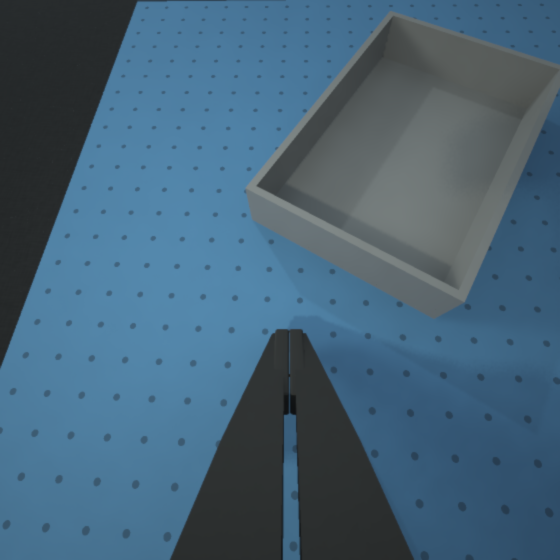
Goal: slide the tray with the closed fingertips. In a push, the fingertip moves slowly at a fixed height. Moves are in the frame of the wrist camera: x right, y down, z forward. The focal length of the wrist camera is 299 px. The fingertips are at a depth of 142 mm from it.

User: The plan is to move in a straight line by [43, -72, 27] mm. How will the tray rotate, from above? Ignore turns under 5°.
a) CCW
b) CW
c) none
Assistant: c

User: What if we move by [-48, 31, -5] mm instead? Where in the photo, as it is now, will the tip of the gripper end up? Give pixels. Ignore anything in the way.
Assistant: [183, 408]

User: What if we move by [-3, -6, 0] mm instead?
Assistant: [282, 326]

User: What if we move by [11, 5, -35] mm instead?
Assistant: [323, 371]
